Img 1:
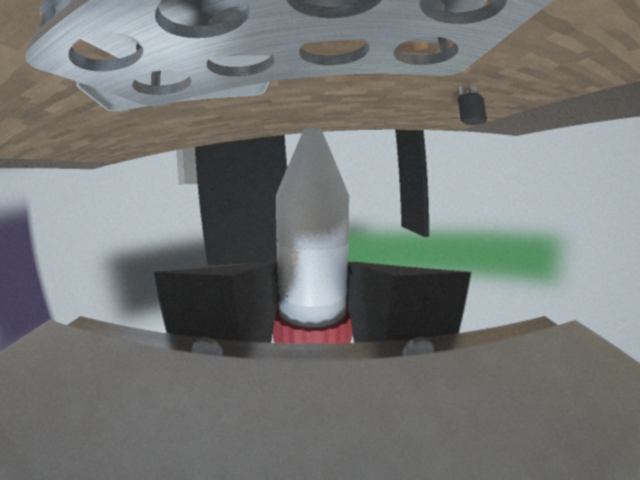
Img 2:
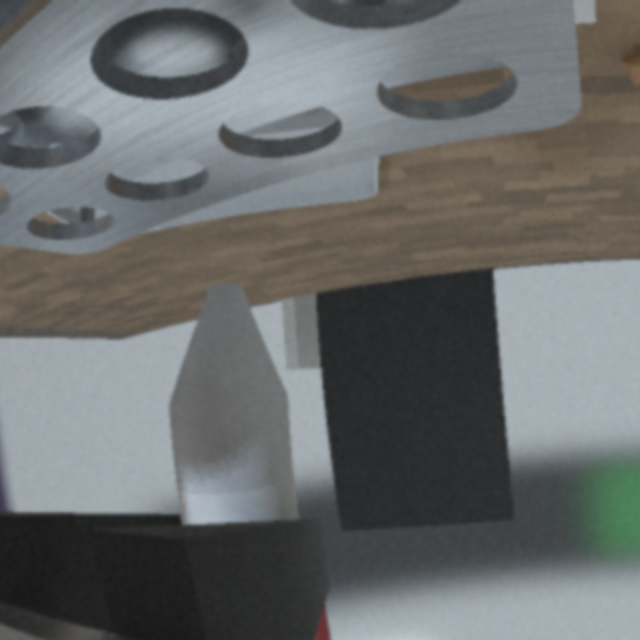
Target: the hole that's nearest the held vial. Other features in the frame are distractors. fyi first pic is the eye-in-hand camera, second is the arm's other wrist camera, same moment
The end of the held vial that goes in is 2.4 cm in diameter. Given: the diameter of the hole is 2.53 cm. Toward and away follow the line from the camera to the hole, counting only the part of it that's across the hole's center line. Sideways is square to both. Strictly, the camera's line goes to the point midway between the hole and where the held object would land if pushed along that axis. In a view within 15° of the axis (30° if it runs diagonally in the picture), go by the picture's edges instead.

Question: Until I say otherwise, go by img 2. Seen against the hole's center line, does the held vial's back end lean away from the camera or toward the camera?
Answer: away
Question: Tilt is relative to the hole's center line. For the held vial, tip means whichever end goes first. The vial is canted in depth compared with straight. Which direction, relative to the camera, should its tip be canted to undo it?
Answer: Away from the camera
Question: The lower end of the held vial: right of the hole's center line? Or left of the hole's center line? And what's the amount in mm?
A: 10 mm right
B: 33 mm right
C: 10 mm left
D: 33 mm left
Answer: C
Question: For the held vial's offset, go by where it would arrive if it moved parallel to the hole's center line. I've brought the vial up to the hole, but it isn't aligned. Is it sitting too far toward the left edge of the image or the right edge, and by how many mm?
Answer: The left edge, 10 mm
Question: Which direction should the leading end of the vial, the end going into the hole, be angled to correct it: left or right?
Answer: left
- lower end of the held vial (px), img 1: (312,129)
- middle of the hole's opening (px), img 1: (334,51)
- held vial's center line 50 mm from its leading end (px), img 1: (312,277)
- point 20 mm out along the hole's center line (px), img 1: (339,101)
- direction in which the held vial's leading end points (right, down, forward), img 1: [0.00, -0.98, -0.19]
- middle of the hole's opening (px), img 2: (280,132)
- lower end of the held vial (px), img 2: (226,285)
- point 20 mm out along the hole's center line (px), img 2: (277,224)
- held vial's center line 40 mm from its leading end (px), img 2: (237,495)
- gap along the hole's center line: 30 mm
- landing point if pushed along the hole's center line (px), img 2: (230,140)
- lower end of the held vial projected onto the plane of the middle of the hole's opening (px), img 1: (305,48)
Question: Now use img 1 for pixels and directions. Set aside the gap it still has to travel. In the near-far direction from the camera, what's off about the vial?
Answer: It's too near the camera.
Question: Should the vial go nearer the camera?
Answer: No
